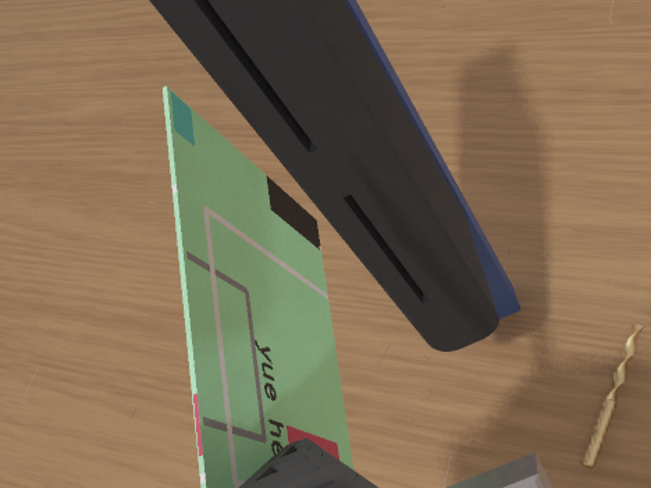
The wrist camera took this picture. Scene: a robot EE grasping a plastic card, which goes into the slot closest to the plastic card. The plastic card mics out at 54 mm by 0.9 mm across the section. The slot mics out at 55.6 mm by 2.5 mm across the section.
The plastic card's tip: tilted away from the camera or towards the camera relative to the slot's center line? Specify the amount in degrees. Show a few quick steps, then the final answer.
If it were straight, the plastic card would be seen about 40° from end-on
It's seen about 56° from end-on
Its tail end leans 56 - 40 = 16° away from the camera, so its tip points towards the camera
So: 16° towards
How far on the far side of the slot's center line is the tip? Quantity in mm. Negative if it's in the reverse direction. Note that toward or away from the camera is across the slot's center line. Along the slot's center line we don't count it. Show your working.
Tip at (251, 163), slot at (250, 66)
Gap along the axis ≈ 32.3 mm
Pushed straight in, it lands at (238, 69)
Its miss has a component of 2.2 px away from the camera
Scale that way ≈ 4.01 px/mm
Offset = 2.2 / 4.01 = 0.5 mm
So: 0.5
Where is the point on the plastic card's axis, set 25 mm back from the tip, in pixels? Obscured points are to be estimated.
(265, 271)
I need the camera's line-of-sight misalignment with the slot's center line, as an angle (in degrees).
34
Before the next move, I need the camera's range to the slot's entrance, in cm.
20.4 cm
